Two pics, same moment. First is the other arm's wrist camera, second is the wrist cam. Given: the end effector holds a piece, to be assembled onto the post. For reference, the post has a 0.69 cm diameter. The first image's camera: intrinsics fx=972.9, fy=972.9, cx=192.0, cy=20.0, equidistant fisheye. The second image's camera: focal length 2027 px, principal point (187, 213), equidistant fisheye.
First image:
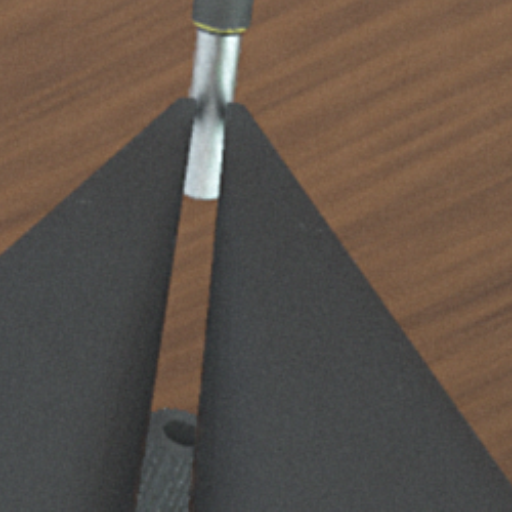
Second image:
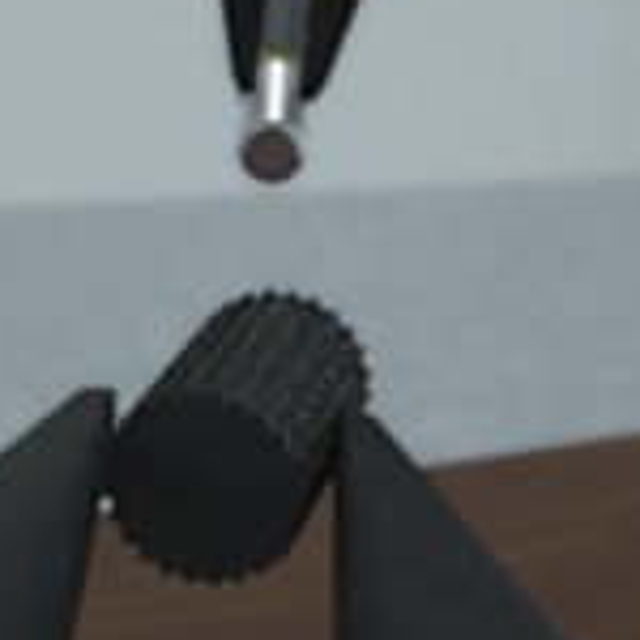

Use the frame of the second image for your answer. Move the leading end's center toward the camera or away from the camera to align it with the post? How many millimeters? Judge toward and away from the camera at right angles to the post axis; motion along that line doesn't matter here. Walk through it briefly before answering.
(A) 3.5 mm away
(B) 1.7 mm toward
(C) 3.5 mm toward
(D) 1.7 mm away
The second image: leading end at (281, 376), post at (271, 153)
The first image: leading end at (182, 433), post at (200, 193)
Let g be the gap along the axis, d the offset away from the second image's camera, and s the offset to the right in the second image
s ≈ 1.8 mm
In the second image it looks 16.9 mm out along the axis: 0.27 g + 0.96 d - 0.02 s = 16.9
In the first image it looks 44.3 mm out along the axis: 0.91 g - 0.41 d + 0.03 s = 44.3
Solving: g = 50.2 mm, d = 3.5 mm
Answer: C
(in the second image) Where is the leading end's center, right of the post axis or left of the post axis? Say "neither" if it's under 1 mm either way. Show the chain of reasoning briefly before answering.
Leading end at (281, 376), post at (271, 153)
Gap along the axis ≈ 50.2 mm
Pushed straight on, it lands at (287, 187)
Its miss has a component of 17.7 px right
Scale that way ≈ 10.01 px/mm
Offset = 17.7 / 10.01 = 1.8 mm
Answer: Right
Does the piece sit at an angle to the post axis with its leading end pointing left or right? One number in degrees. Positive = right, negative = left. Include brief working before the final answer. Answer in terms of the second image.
Leading end at (281, 376)
20 mm back along its center line: (211, 475)
If it were straight, that would be at (277, 486)
The difference has a component of 66.2 px left
At about 14.8 px/mm, that's 66.2 / 14.8 = 4.5 mm
Its rear end leans asin(4.5 / 20) = 13° that way, so its leading end points right
Answer: +13
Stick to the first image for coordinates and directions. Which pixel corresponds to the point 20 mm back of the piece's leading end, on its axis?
(149, 506)
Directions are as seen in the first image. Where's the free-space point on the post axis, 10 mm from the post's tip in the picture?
(194, 249)
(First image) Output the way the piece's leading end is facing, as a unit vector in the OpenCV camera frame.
[0.32, -0.91, -0.25]
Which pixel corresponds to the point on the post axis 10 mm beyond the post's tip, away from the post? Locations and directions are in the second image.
(269, 182)
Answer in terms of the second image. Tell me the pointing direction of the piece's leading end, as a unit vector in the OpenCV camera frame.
[0.28, -0.26, 0.92]
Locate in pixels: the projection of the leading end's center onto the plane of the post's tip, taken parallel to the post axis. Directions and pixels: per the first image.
(214, 186)
